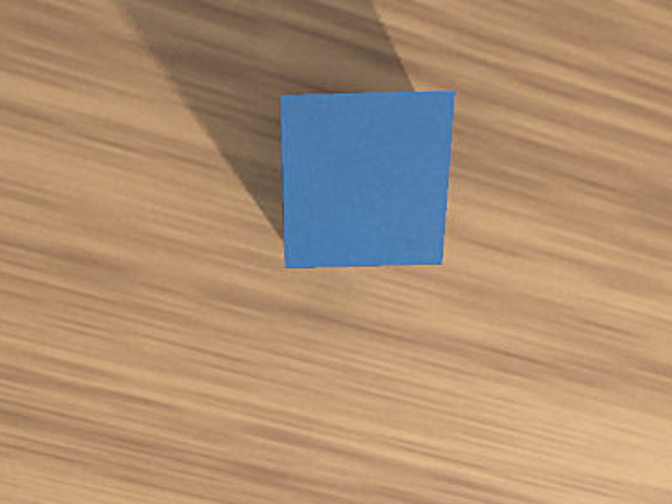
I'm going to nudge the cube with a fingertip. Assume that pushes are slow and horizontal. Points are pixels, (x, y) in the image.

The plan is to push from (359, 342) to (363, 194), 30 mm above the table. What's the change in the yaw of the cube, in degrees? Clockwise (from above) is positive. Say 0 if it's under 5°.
0

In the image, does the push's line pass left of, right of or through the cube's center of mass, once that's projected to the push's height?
Through it

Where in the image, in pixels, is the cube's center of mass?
(356, 178)
